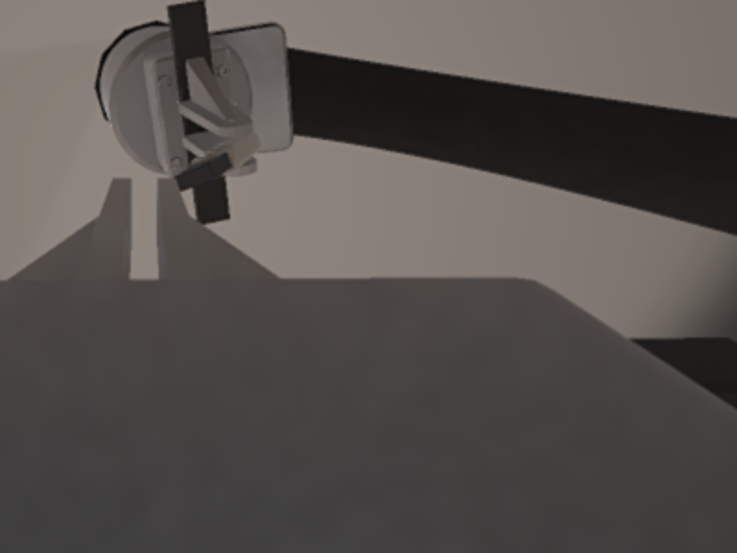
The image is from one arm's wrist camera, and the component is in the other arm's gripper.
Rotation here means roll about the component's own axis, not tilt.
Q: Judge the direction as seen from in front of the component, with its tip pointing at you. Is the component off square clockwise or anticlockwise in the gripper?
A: Anticlockwise

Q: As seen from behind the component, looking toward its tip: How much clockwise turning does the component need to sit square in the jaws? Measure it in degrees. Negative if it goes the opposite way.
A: -20
